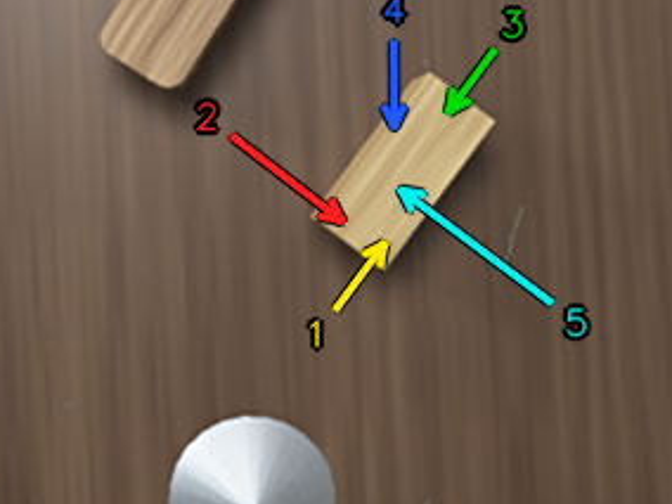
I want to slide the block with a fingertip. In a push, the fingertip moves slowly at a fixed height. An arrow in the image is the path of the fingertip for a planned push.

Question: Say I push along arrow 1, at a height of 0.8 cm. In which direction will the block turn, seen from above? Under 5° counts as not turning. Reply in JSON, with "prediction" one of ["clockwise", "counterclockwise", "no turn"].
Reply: {"prediction": "counterclockwise"}
